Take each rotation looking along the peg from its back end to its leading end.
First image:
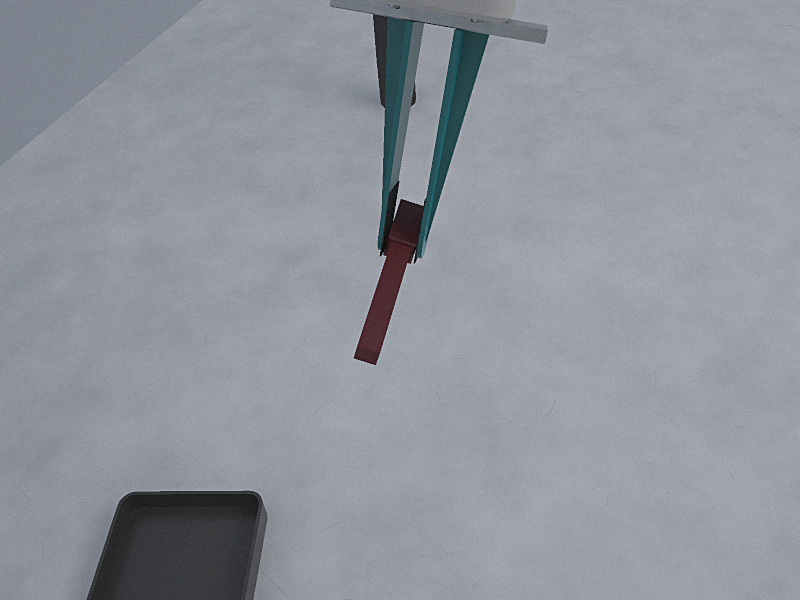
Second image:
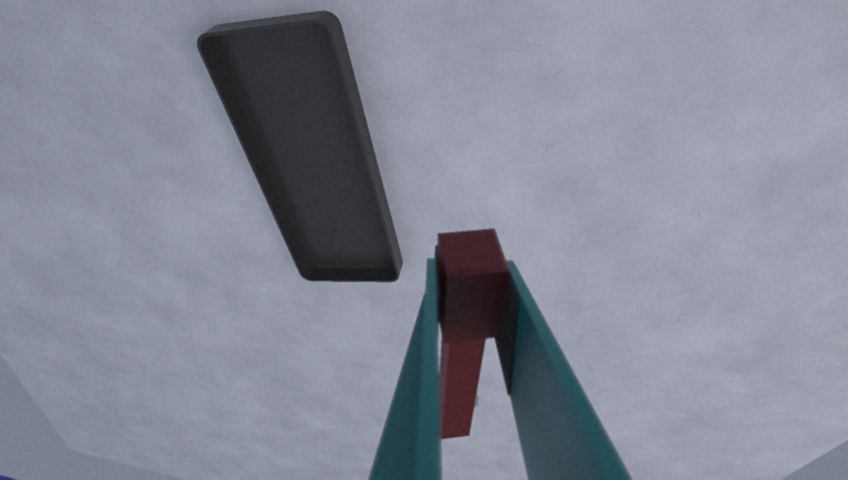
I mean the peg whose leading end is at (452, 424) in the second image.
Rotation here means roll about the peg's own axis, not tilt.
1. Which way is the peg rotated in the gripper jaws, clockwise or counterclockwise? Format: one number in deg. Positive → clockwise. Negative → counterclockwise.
-9
